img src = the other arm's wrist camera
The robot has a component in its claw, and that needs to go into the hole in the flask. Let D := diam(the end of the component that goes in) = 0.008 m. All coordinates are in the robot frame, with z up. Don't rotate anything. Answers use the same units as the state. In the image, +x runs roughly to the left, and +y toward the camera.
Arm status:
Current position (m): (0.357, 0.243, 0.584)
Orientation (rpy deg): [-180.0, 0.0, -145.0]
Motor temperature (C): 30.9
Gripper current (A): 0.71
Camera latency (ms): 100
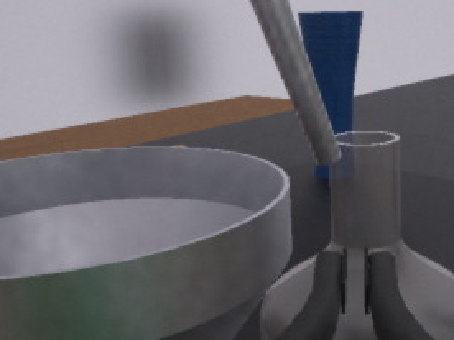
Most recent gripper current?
0.71 A
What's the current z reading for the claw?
0.584 m
